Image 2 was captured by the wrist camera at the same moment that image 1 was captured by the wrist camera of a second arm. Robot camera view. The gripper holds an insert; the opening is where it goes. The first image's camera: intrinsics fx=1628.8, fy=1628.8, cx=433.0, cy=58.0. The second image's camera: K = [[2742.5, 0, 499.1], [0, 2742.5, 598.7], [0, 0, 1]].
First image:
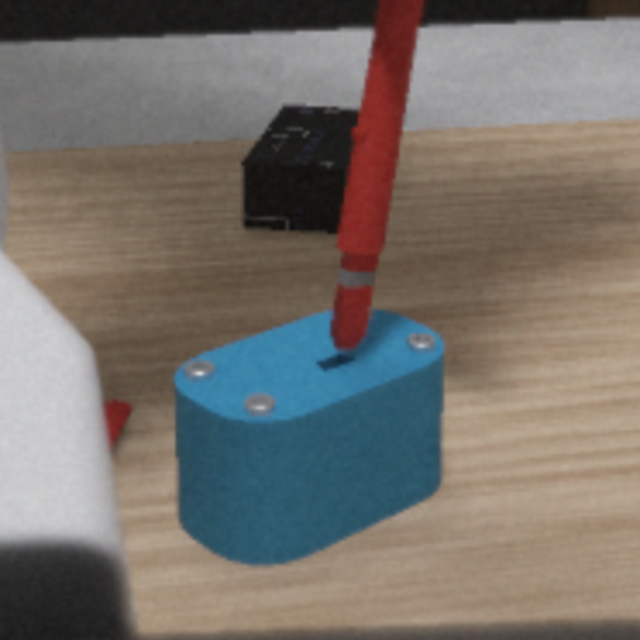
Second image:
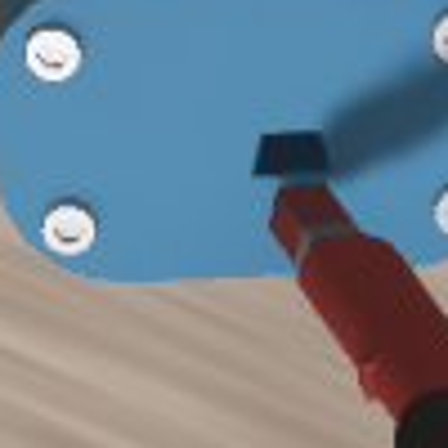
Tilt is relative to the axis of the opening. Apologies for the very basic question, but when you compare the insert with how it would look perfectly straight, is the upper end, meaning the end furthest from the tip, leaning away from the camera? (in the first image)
Yes
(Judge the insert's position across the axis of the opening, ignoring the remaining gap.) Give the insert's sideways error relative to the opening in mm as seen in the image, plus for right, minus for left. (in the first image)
+1.4 mm
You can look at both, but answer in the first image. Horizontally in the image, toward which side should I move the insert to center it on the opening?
The left.
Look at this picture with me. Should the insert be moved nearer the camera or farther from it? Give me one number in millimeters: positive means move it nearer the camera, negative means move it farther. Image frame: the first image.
-1.7 mm
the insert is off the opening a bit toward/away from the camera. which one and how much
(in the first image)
toward, 1.7 mm
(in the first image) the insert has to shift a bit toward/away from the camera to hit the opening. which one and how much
away, 1.7 mm
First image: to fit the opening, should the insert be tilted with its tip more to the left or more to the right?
right
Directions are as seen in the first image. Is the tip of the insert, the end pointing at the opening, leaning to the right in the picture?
No
